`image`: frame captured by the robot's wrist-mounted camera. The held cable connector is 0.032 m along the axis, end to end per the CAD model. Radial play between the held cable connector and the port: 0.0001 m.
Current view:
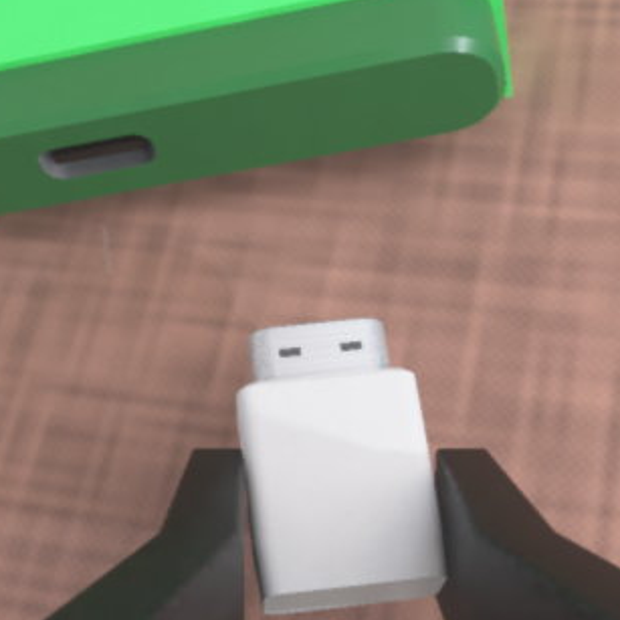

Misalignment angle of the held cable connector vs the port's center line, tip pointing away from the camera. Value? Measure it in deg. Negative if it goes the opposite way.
-4.0
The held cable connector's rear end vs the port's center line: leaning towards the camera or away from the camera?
Away
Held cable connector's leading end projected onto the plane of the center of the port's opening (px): [295, 109]
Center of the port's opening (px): [97, 157]
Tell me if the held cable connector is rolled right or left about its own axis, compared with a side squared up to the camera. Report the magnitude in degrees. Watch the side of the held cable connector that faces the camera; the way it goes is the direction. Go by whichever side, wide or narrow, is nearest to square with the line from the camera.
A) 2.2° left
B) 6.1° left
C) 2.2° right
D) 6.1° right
D
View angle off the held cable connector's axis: 67.1°
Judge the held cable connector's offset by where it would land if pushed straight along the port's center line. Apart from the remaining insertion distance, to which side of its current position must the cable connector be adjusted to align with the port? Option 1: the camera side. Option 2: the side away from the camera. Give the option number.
2
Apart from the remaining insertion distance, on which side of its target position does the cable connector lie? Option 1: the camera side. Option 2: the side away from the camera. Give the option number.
1
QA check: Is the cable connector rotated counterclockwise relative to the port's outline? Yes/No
No
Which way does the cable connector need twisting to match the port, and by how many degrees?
Counterclockwise, 13.6°
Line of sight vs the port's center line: 54.4°
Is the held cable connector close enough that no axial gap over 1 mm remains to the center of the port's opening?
No
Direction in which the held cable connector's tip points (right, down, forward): [-0.11, -0.88, 0.46]
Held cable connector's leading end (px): [314, 333]
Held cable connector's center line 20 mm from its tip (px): [337, 490]
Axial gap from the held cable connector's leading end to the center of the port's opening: 34.9 mm
